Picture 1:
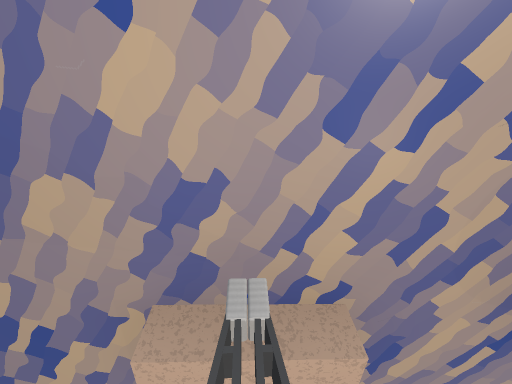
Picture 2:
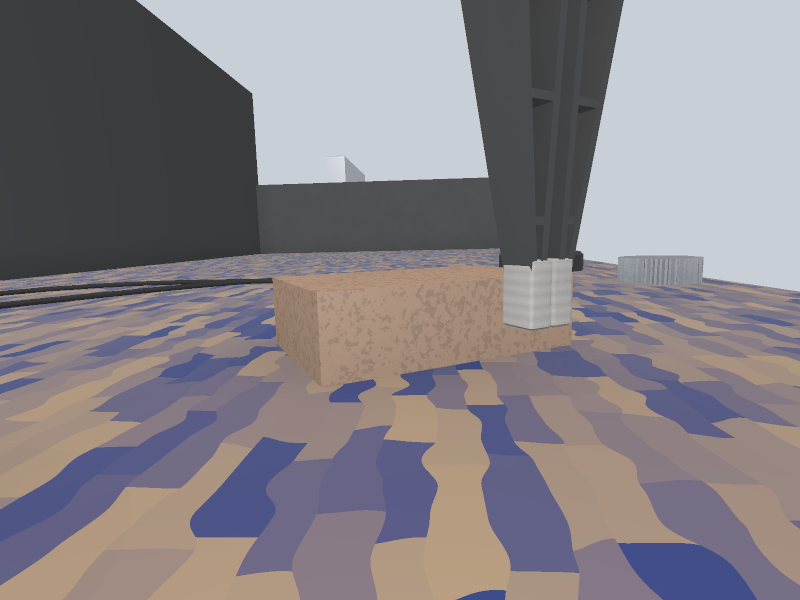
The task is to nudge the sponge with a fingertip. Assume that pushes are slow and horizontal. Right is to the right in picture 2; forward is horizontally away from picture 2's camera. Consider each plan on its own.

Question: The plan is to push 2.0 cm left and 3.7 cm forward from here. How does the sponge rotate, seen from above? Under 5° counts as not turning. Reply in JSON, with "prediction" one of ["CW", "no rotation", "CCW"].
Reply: {"prediction": "no rotation"}

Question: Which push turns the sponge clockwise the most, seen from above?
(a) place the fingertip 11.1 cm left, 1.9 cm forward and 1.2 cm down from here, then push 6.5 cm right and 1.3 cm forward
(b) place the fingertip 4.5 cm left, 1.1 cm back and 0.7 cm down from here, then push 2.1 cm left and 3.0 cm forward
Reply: (b)

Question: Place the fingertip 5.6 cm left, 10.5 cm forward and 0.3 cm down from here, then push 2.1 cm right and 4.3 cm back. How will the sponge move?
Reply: It slides along with almost no turn.

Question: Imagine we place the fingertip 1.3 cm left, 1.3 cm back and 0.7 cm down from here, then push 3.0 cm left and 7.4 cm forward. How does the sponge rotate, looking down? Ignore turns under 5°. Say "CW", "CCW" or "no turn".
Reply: CW

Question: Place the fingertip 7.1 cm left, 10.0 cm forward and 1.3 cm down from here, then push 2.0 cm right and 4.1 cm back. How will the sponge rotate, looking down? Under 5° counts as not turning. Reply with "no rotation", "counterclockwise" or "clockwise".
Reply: counterclockwise

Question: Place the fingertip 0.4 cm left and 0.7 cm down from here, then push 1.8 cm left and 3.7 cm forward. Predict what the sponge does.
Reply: It slides along with almost no turn.

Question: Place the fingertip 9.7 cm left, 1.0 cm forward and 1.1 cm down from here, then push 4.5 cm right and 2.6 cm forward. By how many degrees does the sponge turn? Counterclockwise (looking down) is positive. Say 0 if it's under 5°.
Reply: 0

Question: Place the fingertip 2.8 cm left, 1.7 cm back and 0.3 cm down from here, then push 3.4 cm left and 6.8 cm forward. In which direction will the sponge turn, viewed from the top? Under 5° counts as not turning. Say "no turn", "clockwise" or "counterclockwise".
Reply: clockwise

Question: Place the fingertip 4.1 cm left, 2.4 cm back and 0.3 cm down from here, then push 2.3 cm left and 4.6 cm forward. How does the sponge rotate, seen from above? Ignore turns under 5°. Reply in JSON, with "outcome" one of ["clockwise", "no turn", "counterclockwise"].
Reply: {"outcome": "clockwise"}

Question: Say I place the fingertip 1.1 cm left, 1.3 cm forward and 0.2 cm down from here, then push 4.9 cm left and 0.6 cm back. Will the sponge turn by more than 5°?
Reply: Yes

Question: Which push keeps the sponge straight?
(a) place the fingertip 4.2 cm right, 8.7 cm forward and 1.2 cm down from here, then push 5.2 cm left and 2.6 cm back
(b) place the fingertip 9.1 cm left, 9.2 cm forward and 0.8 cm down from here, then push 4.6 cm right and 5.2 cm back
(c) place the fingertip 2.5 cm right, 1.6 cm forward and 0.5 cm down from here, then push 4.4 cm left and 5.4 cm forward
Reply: (a)
